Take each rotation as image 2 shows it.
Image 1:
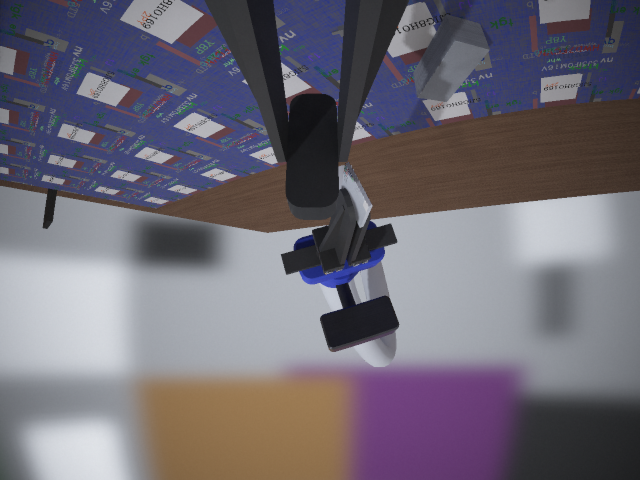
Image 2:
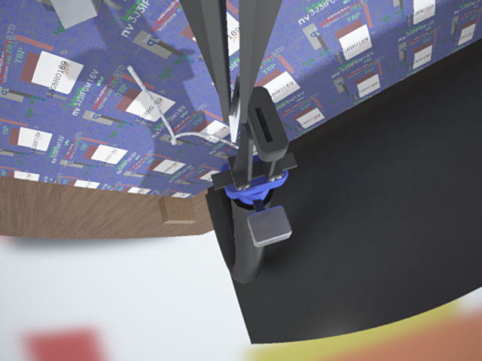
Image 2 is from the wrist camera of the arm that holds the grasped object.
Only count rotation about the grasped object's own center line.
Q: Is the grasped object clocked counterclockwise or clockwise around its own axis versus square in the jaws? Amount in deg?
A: clockwise, 8°

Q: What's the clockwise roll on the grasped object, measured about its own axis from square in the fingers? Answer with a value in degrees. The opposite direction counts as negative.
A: +8
